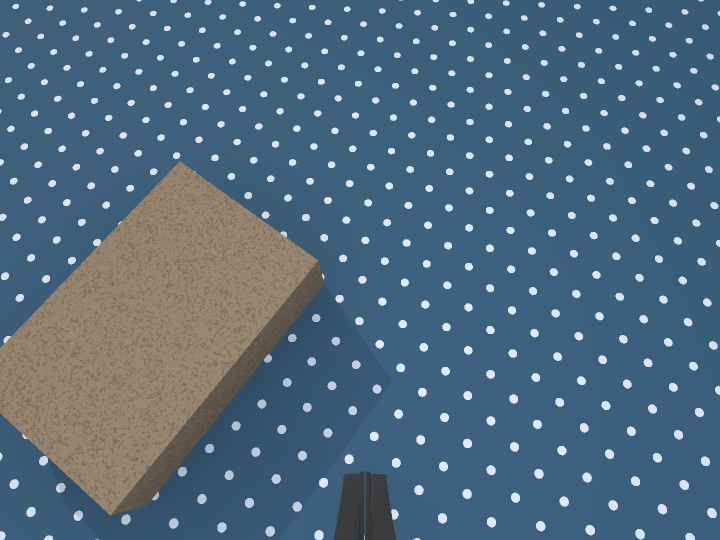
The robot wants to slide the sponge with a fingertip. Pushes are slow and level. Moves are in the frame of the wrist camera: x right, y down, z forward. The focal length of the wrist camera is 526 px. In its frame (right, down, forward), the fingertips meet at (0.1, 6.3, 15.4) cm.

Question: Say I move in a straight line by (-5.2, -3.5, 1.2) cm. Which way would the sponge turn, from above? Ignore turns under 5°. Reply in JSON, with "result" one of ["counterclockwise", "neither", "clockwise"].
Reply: {"result": "neither"}

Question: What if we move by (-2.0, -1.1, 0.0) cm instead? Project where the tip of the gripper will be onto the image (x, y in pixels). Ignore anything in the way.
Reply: (295, 447)
